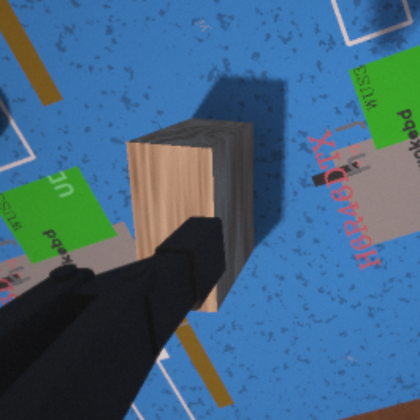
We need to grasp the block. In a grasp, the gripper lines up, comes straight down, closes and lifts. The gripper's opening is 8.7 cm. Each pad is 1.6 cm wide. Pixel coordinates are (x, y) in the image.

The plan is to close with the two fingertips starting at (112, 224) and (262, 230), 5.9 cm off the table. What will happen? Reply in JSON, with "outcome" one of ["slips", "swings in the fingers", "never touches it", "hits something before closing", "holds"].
{"outcome": "holds"}
